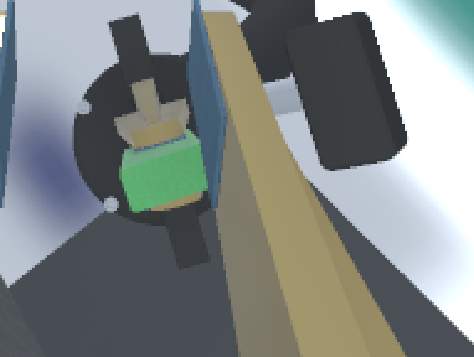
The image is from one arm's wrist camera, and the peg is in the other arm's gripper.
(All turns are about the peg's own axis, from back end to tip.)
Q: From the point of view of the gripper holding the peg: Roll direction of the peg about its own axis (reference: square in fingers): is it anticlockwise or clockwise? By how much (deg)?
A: 2.8° clockwise
